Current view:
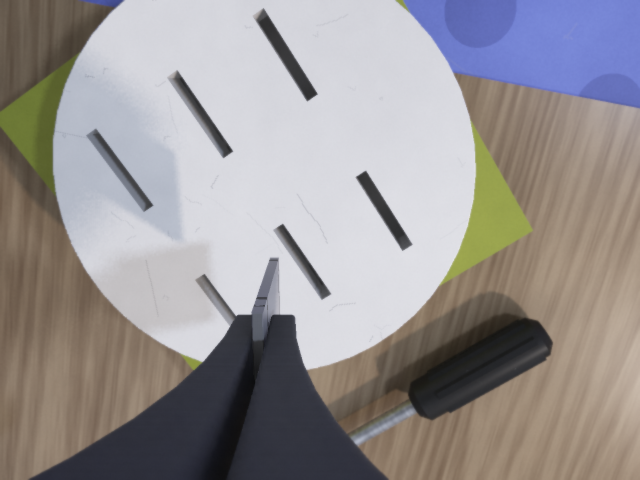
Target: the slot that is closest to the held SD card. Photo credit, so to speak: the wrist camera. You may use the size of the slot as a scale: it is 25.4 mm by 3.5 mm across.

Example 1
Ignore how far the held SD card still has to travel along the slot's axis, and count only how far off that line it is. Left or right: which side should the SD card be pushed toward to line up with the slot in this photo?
right
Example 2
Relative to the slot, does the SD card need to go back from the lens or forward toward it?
Forward toward the lens, 3 mm.
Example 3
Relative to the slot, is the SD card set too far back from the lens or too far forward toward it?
Too far back from the lens, 3 mm.
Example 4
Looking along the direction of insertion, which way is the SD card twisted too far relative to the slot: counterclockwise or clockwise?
clockwise
